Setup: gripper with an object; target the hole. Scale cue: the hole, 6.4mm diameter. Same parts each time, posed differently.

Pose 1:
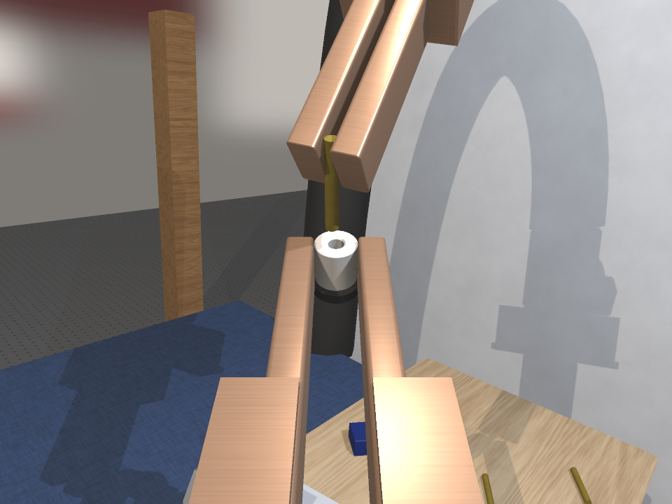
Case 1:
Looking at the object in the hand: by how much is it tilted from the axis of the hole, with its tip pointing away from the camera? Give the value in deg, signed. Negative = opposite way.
0.0

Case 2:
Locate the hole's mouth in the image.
(336, 243)

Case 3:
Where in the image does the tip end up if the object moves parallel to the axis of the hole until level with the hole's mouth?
(332, 247)

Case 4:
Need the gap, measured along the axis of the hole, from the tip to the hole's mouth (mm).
9.9

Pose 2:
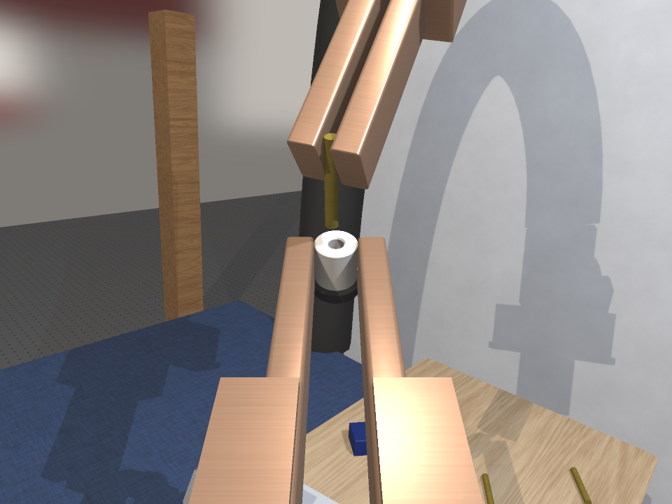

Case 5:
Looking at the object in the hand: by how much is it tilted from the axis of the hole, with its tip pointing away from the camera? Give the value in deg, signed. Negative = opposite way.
0.0

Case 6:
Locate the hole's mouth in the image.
(336, 243)

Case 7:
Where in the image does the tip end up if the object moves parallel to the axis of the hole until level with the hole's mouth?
(331, 243)

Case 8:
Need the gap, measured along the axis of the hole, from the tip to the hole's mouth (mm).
9.2

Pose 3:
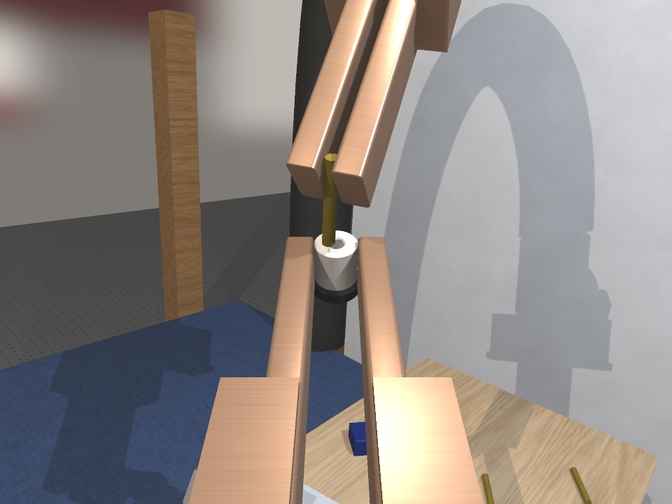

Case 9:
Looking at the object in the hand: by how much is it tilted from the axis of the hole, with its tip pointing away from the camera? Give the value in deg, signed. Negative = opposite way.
1.2

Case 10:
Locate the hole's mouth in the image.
(336, 243)

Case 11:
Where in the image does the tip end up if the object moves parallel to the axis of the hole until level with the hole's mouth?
(328, 252)

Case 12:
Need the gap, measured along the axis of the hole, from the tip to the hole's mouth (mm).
4.8

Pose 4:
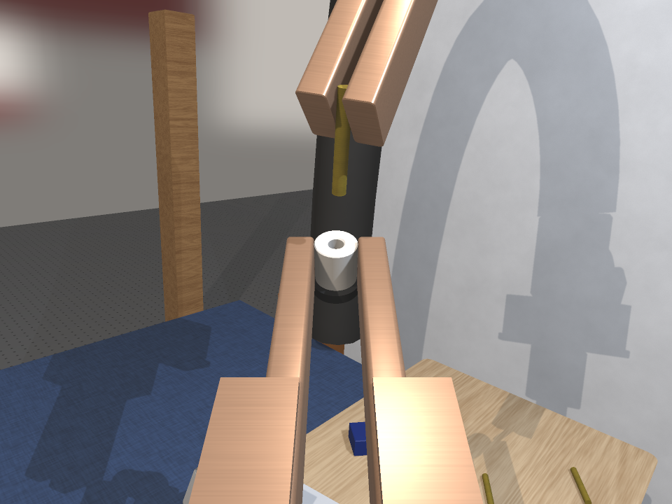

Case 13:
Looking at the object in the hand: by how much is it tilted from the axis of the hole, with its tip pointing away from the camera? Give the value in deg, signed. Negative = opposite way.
-6.9

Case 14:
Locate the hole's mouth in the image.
(336, 243)

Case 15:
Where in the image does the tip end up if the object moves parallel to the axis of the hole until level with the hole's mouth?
(338, 251)

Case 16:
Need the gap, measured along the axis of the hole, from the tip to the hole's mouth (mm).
26.9

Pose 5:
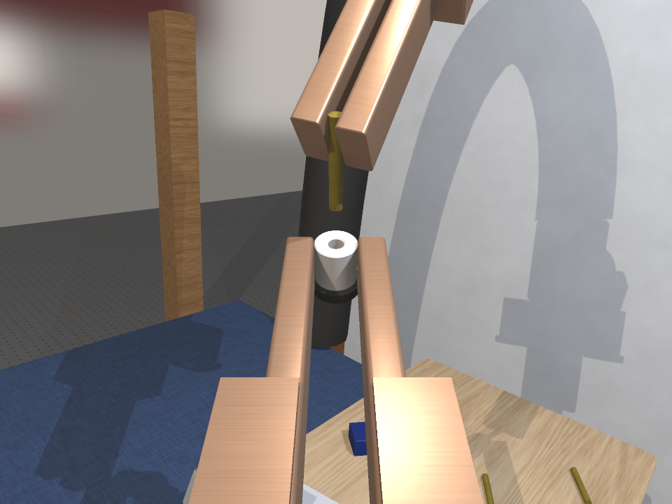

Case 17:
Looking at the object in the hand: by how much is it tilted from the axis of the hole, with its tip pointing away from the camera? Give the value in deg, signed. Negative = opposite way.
0.3

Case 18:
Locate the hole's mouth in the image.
(336, 243)

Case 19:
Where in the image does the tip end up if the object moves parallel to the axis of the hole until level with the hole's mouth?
(335, 243)

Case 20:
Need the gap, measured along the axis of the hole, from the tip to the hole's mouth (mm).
17.0

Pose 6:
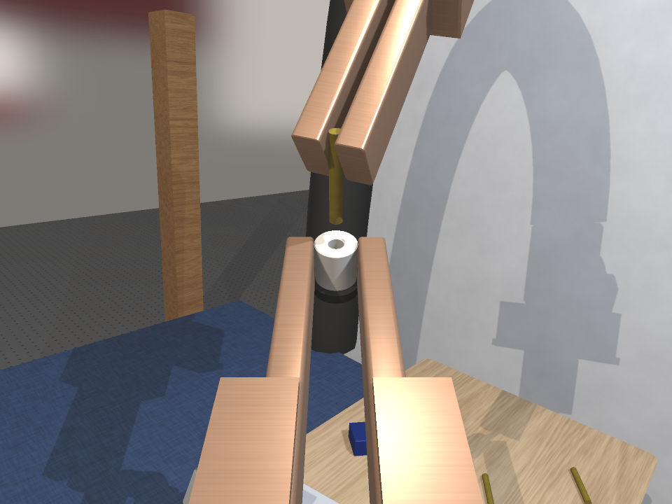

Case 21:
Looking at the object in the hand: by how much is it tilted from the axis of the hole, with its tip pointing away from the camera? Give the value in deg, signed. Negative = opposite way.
0.0

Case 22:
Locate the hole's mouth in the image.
(336, 243)

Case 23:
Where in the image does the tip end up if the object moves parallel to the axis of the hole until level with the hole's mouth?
(336, 243)

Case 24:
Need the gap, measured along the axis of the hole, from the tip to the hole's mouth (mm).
10.9
